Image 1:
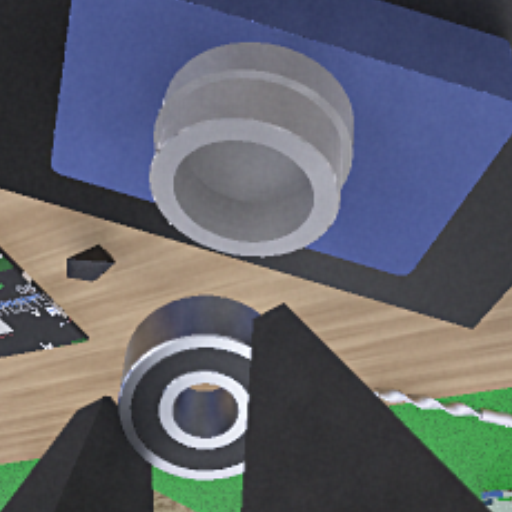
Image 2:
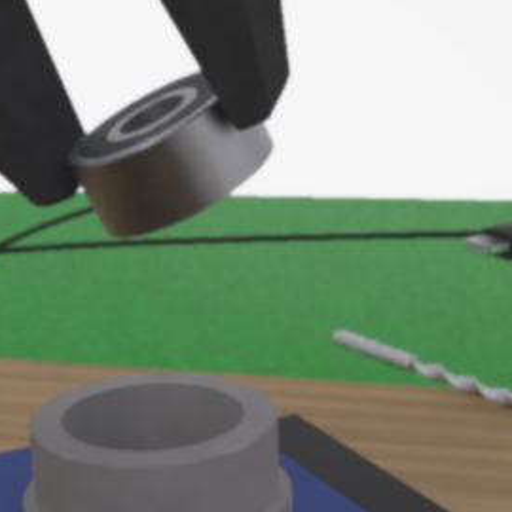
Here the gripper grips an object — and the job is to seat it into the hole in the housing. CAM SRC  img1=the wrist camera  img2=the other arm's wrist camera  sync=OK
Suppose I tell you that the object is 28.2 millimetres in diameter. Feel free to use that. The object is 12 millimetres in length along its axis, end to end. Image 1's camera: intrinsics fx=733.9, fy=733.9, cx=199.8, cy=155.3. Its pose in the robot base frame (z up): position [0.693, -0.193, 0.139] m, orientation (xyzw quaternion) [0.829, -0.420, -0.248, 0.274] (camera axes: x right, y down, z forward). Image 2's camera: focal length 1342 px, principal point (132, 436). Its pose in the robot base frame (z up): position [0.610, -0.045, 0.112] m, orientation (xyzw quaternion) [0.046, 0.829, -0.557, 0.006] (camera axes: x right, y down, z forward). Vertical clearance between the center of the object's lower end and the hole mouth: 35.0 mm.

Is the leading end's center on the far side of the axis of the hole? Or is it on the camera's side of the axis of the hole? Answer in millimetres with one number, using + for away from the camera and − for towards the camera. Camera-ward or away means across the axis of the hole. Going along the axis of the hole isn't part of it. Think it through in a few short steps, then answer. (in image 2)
Image 2: leading end at (188, 185), hole at (152, 414)
Image 1: leading end at (205, 365), hole at (242, 194)
Let g be the gap along the axis, d the offset away from image 2's camera, and s the offset to the right in image 2
s ≈ 7.4 mm
In image 2 it looks 33.9 mm out along the axis: 0.93 g + 0.37 d - 0.01 s = 33.9
In image 1 it looks -0.6 mm across the axis (right is positive): 0.86 d - 0.52 s = -0.6
Solving: g = 35.0 mm, d = 3.8 mm
=> 3.8
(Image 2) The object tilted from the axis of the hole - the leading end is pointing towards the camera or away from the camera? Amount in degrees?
6° away
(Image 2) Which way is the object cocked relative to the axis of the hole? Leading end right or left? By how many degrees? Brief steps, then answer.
Leading end at (188, 185)
10 mm back along its center line: (157, 126)
If it were straight, that would be at (185, 117)
The difference has a component of 28.0 px left
At about 6.85 px/mm, that's 28.0 / 6.85 = 4.1 mm
Its rear end leans asin(4.1 / 10) = 24° that way, so its leading end points right
=> 24° right
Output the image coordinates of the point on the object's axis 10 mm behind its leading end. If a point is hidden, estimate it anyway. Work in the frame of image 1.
(205, 403)
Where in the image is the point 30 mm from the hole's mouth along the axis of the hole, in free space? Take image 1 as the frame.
(218, 316)
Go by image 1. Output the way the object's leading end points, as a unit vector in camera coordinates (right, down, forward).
[0.00, -0.34, 0.94]
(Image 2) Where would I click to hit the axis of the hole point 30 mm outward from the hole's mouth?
(140, 226)
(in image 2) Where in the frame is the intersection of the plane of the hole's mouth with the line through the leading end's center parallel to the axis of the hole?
(198, 403)
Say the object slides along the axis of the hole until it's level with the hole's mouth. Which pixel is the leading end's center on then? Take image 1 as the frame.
(234, 220)
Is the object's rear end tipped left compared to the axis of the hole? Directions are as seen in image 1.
no
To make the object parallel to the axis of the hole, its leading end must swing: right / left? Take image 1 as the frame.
right
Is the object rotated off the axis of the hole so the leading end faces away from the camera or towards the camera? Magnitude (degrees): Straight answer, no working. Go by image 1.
24° away
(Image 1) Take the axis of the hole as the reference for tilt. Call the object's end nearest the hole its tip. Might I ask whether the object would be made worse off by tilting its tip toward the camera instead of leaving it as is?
No
